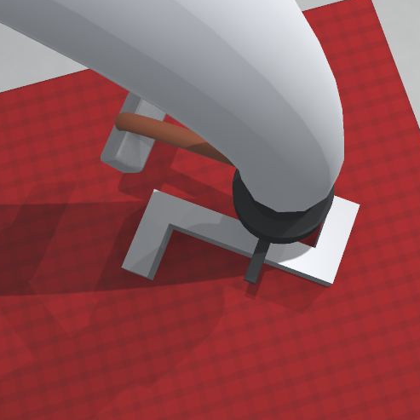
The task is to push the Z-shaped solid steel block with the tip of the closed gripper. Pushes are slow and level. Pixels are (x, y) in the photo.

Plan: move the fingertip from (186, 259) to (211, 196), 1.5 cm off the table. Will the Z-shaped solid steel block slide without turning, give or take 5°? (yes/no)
no
